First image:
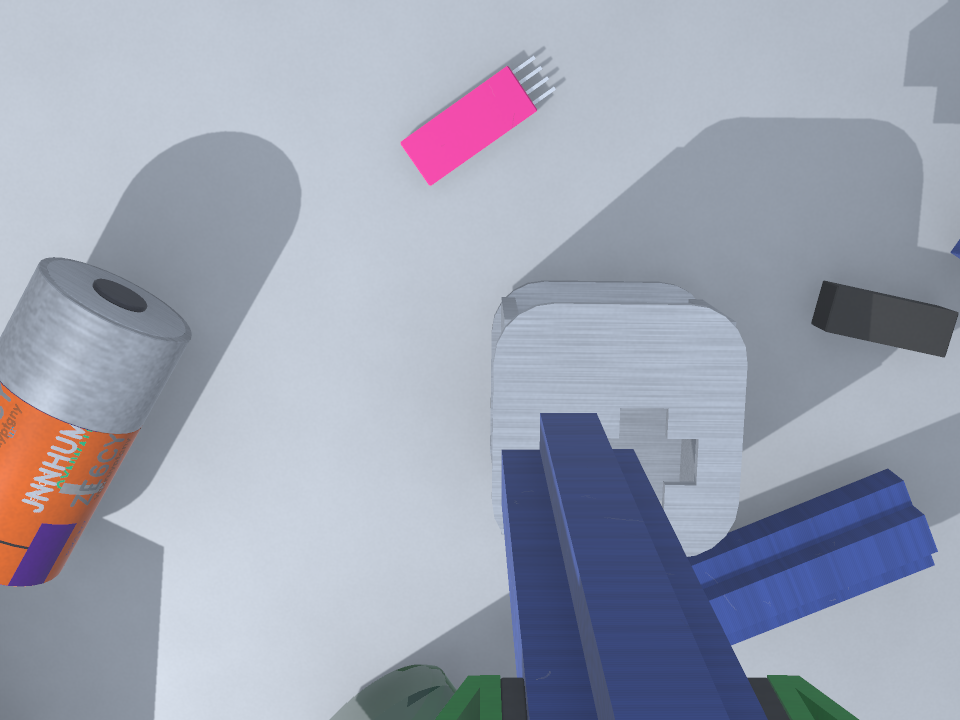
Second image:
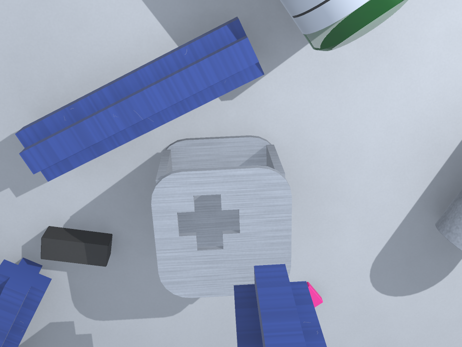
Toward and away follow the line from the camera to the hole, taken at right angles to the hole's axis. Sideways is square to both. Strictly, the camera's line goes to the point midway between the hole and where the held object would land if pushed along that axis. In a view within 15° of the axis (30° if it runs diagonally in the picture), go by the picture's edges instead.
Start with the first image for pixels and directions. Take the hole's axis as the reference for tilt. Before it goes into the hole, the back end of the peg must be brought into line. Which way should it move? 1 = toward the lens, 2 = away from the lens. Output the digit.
1

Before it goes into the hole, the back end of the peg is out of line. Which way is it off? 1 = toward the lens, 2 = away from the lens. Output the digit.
2

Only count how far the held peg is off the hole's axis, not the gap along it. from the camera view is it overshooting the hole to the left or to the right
to the left

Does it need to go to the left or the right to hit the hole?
right

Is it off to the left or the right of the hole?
left

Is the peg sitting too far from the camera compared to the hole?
No

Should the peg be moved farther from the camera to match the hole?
Yes
